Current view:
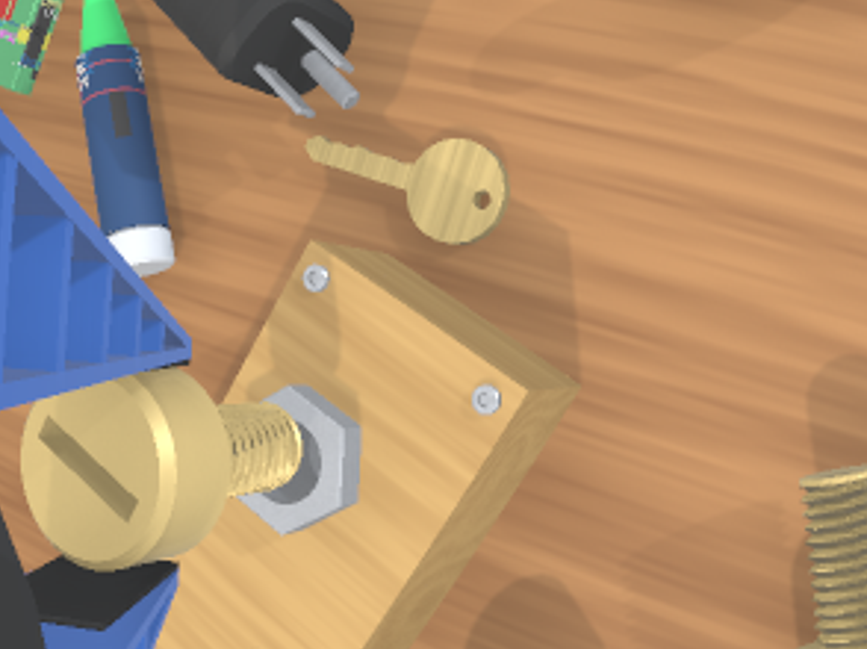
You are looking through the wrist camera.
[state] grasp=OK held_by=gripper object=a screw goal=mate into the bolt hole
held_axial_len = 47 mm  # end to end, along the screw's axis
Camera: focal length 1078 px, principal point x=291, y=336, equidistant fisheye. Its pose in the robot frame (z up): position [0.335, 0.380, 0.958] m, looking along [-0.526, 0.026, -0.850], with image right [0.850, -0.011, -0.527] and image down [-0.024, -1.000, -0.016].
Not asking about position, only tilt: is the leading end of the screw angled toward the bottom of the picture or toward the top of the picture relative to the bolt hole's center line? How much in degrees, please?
0.0°
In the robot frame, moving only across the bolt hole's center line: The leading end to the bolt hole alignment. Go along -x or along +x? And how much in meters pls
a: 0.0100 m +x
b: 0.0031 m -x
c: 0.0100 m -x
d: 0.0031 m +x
b
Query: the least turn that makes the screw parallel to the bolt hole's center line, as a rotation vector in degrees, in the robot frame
[0, 0, 0]
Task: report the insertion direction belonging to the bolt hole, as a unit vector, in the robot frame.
[0.00, 0.00, -1.00]
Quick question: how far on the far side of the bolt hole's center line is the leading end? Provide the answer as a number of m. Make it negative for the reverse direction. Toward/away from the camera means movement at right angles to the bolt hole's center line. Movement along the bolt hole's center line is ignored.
-0.0036
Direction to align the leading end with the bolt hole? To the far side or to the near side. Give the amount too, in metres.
0.0036 m to the far side
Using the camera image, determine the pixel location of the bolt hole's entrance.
x=283, y=461
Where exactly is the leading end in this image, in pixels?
x=266, y=445
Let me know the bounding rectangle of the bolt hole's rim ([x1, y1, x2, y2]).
[247, 417, 321, 504]
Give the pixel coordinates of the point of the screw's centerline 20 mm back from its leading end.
x=199, y=454
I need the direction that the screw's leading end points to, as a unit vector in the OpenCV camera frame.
[0.53, 0.02, 0.85]
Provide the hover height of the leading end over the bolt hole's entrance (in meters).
0.0104
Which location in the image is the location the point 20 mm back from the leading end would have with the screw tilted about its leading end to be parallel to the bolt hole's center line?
x=199, y=454
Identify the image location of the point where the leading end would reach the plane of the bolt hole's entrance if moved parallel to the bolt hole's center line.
x=297, y=442
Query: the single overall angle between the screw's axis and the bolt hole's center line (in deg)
0.0
